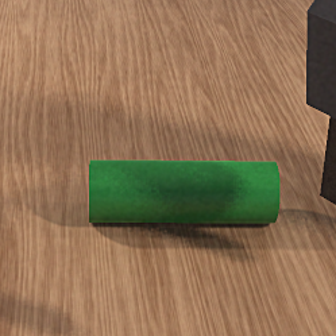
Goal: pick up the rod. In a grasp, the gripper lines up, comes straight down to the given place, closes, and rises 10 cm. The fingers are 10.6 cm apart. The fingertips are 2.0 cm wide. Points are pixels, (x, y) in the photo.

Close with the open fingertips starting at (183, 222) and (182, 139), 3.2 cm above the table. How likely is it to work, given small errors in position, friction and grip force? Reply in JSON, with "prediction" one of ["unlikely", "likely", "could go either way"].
{"prediction": "could go either way"}
